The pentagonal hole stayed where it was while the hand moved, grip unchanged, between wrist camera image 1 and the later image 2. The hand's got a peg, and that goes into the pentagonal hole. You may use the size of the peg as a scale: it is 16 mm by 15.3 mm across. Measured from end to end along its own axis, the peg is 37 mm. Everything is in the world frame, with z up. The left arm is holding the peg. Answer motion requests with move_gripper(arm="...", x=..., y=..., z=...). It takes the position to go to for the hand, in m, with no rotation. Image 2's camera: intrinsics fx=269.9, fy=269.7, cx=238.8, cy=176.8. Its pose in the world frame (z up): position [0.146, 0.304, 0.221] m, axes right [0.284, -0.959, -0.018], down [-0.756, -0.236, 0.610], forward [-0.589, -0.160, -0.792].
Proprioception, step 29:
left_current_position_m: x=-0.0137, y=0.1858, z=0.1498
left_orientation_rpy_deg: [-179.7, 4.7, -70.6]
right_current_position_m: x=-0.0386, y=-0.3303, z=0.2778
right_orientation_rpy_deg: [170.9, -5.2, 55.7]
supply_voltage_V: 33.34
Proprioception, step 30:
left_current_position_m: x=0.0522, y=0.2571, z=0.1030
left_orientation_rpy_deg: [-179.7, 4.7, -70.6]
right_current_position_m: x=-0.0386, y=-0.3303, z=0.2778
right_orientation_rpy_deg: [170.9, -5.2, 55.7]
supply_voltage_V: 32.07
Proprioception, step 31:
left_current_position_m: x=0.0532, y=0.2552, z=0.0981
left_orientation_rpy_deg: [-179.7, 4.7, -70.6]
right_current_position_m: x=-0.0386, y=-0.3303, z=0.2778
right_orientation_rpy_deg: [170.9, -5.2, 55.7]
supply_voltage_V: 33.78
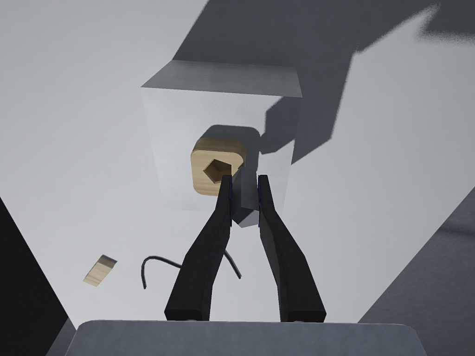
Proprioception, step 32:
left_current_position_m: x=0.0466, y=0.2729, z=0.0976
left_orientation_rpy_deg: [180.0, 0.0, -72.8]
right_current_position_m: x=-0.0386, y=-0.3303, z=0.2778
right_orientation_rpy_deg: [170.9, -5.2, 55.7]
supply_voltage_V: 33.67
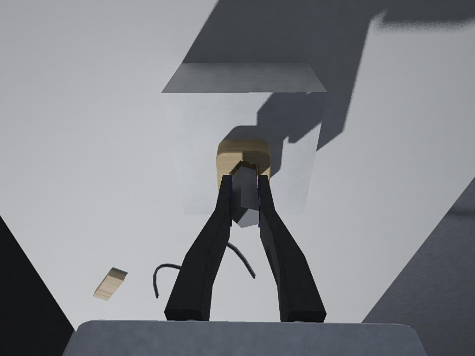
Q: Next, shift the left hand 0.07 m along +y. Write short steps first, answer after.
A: Now at x=0.0466, y=0.2729, z=0.0976
Move by x=0.0000, y=0.0700, z=0.0000
x: 0.0466 + 0.0000 = 0.0466
y: 0.2729 + 0.0700 = 0.3429
z: 0.0976 + 0.0000 = 0.0976
Answer: move_gripper(arm="left", x=0.0466, y=0.3429, z=0.0976)

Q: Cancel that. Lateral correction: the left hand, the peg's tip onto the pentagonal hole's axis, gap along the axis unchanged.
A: move_gripper(arm="left", x=0.0466, y=0.2729, z=0.0976)

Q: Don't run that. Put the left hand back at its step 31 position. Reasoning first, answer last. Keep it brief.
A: Now at x=0.0466, y=0.2729, z=0.0976
Move by x=0.0066, y=-0.0177, z=0.0005
x: 0.0466 + 0.0066 = 0.0532
y: 0.2729 - 0.0177 = 0.2552
z: 0.0976 + 0.0005 = 0.0981
Answer: move_gripper(arm="left", x=0.0532, y=0.2552, z=0.0981)
